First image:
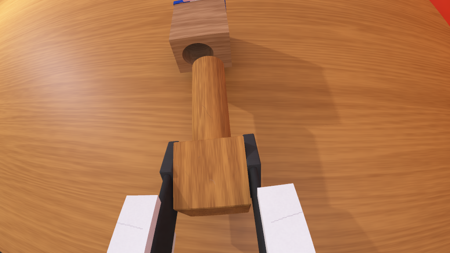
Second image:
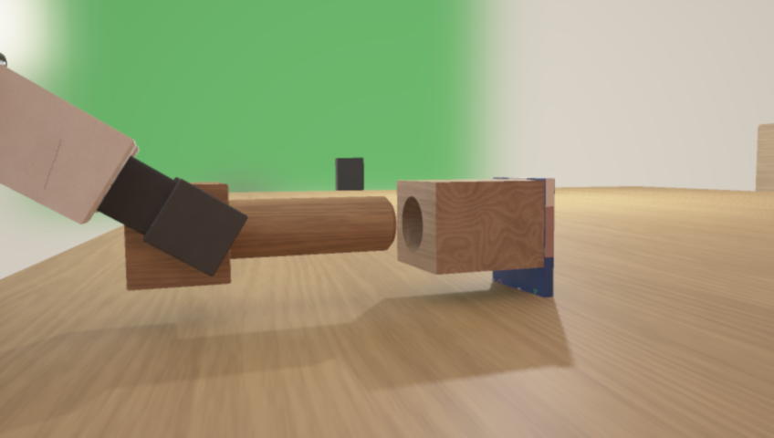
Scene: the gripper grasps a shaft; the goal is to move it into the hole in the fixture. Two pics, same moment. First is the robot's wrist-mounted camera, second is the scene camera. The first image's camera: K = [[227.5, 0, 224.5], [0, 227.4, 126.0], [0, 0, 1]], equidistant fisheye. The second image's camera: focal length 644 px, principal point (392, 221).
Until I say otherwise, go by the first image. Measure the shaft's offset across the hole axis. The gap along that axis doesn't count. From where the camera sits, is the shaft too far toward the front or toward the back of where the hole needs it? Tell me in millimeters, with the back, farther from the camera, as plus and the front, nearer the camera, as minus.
-2 mm

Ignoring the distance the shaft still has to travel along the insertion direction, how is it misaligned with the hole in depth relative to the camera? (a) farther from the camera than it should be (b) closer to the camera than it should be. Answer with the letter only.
b

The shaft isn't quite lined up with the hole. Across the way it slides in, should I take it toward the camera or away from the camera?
away

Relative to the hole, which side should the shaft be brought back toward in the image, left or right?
Left

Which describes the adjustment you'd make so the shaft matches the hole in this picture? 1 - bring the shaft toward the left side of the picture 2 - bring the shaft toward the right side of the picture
1
